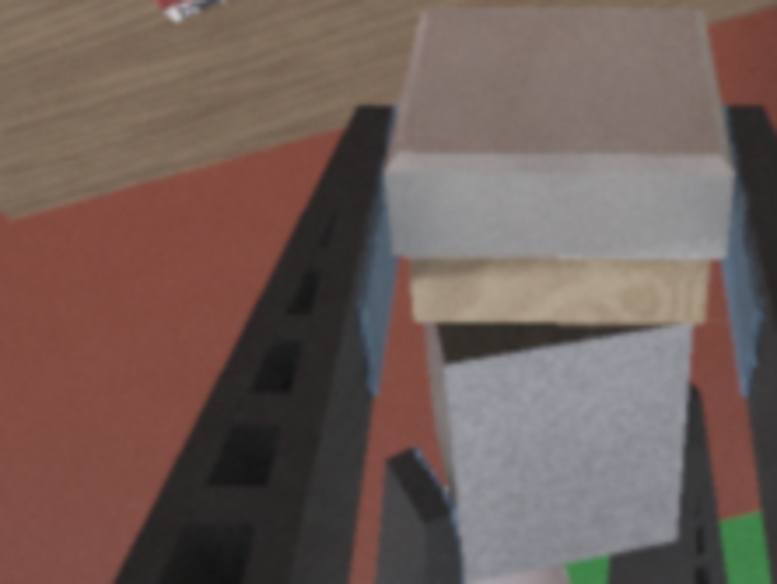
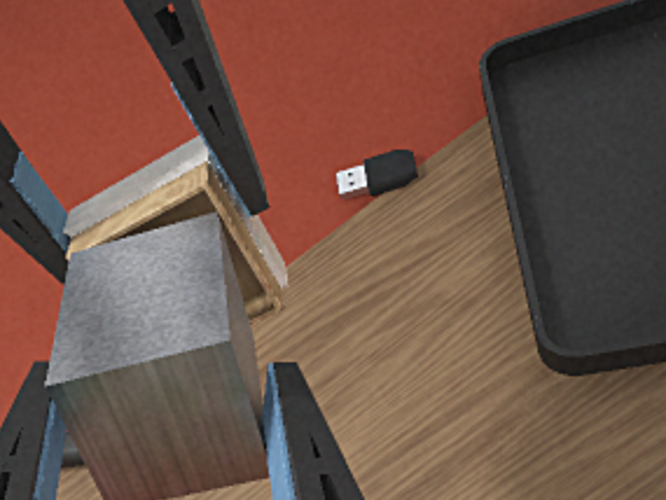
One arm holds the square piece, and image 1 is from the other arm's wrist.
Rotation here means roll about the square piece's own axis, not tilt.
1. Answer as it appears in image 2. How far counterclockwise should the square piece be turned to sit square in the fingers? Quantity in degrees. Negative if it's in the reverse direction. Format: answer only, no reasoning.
-17
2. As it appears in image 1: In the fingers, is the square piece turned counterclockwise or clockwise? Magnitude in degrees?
17 degrees clockwise
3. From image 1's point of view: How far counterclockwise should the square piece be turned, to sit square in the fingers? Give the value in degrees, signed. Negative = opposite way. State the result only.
17
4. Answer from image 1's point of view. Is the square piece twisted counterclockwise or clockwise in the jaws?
Clockwise
